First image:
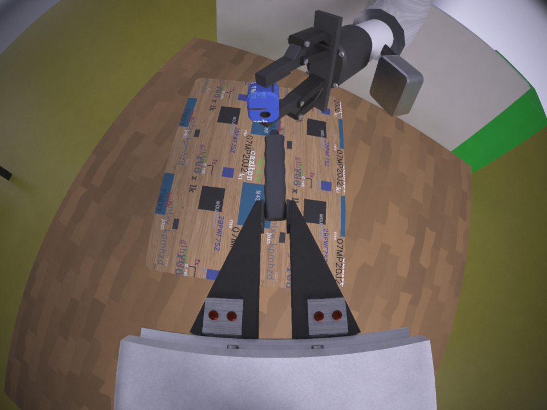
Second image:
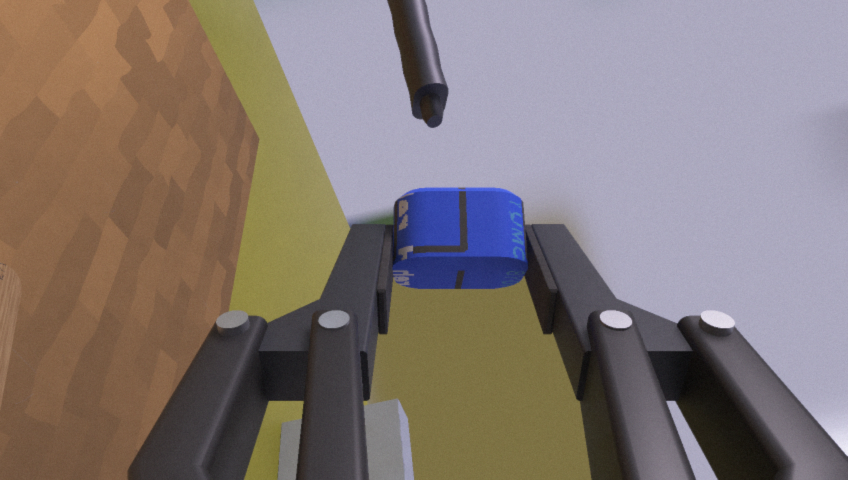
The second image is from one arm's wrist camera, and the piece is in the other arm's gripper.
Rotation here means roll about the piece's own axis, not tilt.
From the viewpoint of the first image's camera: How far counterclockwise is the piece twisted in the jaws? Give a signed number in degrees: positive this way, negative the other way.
+5.9
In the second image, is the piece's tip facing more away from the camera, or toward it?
toward
